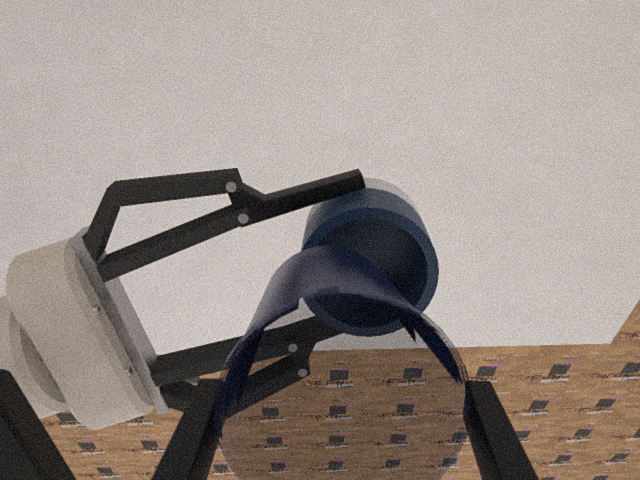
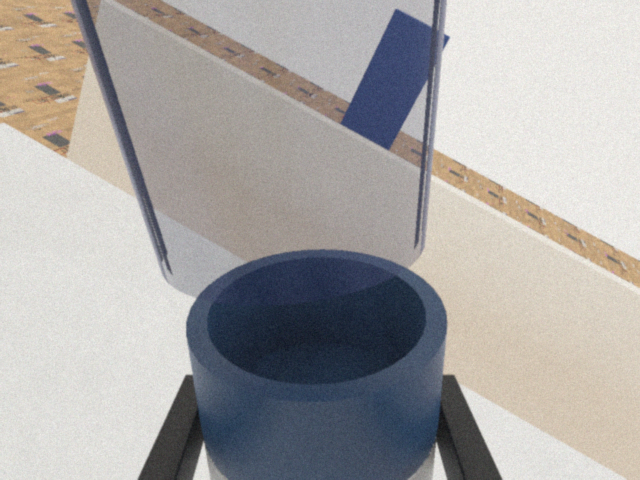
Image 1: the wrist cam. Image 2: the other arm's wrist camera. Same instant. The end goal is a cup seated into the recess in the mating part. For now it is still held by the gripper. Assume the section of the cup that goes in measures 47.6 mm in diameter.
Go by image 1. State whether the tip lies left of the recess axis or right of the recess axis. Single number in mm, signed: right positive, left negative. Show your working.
Tip at (326, 306), recess at (367, 275)
Gap along the axis ≈ 25.6 mm
Pushed straight in, it lands at (328, 277)
Its miss has a component of 39.3 px left
Scale that way ≈ 2.38 px/mm
Offset = 39.3 / 2.38 = 16.5 mm
Final answer: -16.5

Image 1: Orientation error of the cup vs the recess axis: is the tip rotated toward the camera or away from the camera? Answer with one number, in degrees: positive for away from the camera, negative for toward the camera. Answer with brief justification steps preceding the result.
If it were straight, the cup would be seen about 27° from end-on
It's seen about 22° from end-on
Its rear end leans 27 - 22 = 5° toward the camera, so its tip points away from the camera
Final answer: 5

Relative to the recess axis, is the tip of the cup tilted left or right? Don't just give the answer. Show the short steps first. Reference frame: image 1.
Tip at (326, 306)
50 mm back along its center line: (337, 371)
If it were straight, that would be at (322, 385)
The difference has a component of 15.5 px right
At about 3.43 px/mm, that's 15.5 / 3.43 = 4.5 mm
Its rear end leans asin(4.5 / 50) = 5° that way, so its tip points left
Final answer: left

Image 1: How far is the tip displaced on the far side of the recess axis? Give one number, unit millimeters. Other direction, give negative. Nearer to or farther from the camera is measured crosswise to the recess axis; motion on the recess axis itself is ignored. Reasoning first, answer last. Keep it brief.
Image 1: tip at (326, 306), recess at (367, 275)
Image 2: tip at (293, 244), recess at (316, 309)
Let g be the gap along the axis, d the offset away from image 1's camera, and s the offset to the right in image 1
s ≈ -16.5 mm
In image 1 it looks 10.2 mm out along the axis: 0.41 g + 0.91 d + 0.08 s = 10.2
In image 2 it looks 12.1 mm out along the axis: 0.82 g - 0.16 d + 0.54 s = 12.1
Solving: g = 25.8 mm, d = 1.0 mm
Final answer: 1.0
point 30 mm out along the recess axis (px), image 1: (371, 308)
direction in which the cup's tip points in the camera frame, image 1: [-0.05, -0.26, 0.96]
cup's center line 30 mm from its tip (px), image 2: (274, 74)
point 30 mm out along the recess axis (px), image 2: (312, 188)
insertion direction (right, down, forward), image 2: [0.03, 0.89, 0.46]
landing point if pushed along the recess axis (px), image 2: (299, 355)

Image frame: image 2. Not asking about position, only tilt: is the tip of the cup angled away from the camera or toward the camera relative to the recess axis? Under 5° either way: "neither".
toward
